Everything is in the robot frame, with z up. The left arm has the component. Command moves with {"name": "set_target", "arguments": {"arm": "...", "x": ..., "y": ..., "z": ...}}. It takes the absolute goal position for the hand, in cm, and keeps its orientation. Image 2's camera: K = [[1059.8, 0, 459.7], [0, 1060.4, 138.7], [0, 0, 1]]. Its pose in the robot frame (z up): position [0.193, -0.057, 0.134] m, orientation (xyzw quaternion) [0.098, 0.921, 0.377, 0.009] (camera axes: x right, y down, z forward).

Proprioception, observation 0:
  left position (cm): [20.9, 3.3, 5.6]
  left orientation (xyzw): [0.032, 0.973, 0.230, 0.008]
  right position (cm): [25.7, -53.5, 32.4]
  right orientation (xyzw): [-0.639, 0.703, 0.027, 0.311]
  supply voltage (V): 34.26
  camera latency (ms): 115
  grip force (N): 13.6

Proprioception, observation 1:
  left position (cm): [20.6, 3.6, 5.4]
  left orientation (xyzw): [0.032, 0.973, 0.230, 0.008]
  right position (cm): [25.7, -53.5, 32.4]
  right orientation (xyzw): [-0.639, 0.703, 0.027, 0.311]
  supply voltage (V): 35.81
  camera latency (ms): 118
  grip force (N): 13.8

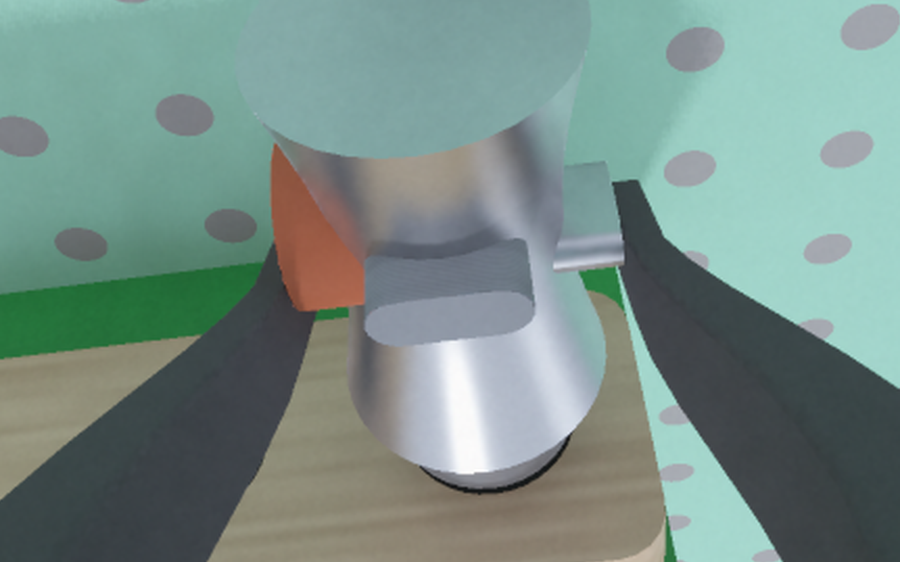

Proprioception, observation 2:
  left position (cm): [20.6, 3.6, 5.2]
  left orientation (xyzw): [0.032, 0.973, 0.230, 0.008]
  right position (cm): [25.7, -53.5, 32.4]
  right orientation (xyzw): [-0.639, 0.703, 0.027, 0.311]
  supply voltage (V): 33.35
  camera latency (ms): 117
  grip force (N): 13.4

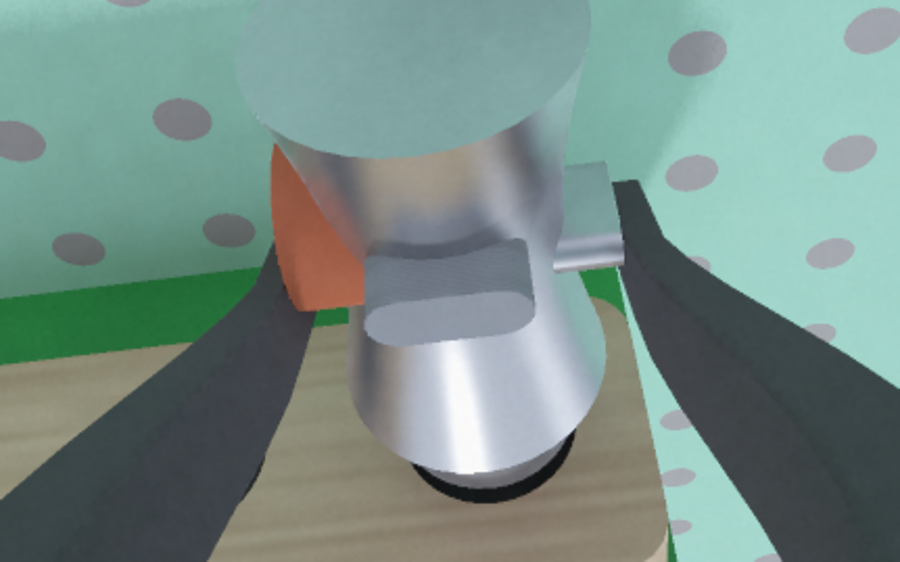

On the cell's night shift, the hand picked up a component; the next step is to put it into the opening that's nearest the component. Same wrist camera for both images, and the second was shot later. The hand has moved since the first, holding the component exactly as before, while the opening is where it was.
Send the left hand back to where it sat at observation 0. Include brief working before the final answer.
Now at [20.6, 3.6, 5.2]
Move by [0.3, -0.3, 0.4]
x: 20.6 + 0.3 = 20.9
y: 3.6 - 0.3 = 3.3
z: 5.2 + 0.4 = 5.6
=> {"name": "set_target", "arguments": {"arm": "left", "x": 20.9, "y": 3.3, "z": 5.6}}

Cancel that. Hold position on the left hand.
{"name": "set_target", "arguments": {"arm": "left", "x": 20.6, "y": 3.6, "z": 5.2}}

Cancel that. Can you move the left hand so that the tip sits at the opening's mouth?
{"name": "set_target", "arguments": {"arm": "left", "x": 20.6, "y": 3.9, "z": 5.2}}
